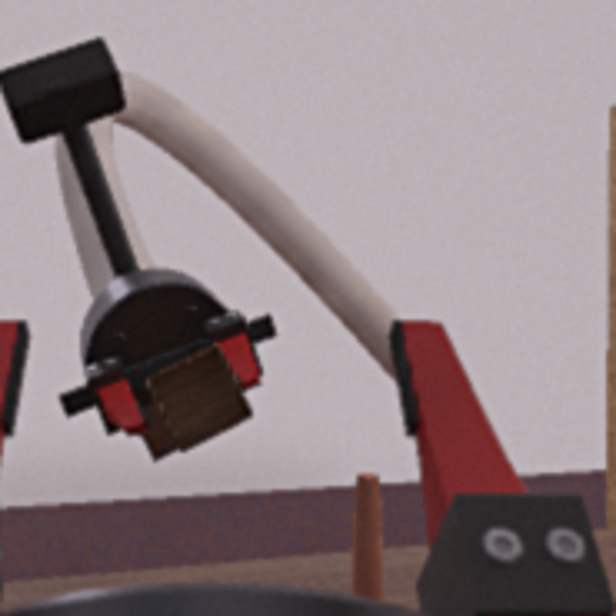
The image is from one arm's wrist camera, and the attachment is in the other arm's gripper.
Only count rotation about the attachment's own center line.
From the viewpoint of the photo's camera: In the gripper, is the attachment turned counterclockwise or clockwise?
Counterclockwise
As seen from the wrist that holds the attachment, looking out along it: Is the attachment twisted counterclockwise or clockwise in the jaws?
Clockwise
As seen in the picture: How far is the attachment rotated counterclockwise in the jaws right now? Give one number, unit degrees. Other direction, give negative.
+5
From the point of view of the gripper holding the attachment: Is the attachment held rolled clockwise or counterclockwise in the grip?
Clockwise
